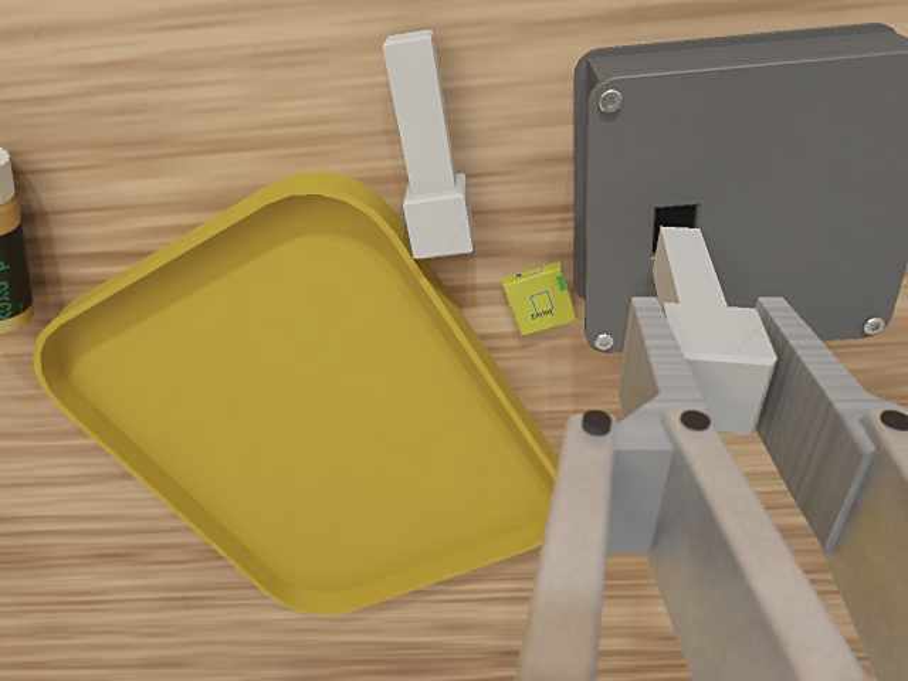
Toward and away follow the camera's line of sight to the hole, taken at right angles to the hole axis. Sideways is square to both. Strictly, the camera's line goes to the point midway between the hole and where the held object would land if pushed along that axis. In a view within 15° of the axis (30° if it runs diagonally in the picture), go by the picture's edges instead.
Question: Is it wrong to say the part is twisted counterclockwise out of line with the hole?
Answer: Yes
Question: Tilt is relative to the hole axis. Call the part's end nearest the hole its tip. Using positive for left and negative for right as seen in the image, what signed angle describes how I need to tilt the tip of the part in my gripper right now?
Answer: 5.0°
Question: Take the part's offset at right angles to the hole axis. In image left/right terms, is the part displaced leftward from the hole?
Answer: Yes
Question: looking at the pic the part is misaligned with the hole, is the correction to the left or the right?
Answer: to the right
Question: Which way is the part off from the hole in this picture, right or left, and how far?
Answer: Left, 2 mm
